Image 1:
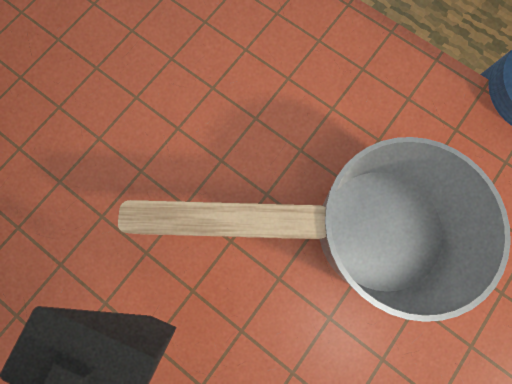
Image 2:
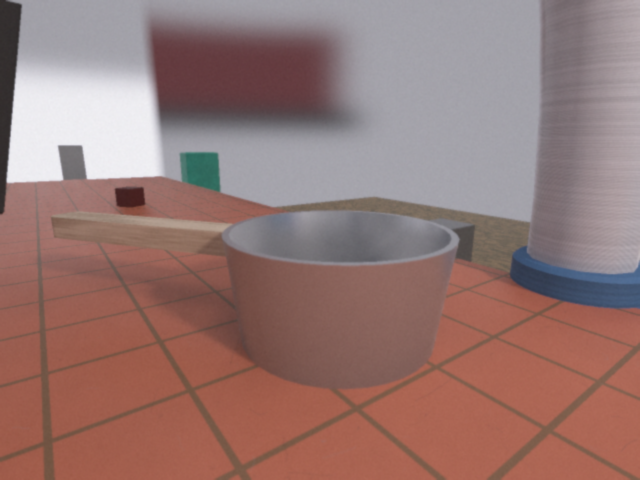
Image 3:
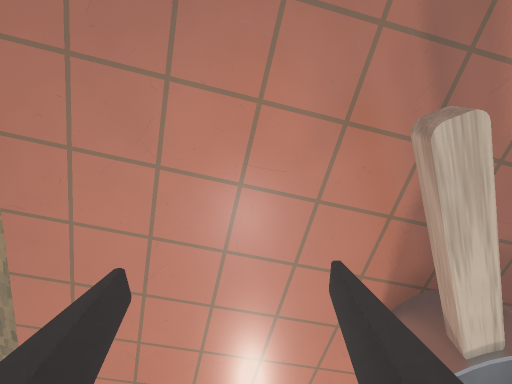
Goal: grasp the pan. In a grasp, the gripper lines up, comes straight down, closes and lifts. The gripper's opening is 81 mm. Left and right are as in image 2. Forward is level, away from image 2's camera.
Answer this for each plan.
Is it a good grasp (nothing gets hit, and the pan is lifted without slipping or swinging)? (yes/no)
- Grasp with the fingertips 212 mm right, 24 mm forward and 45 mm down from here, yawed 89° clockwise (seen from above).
yes
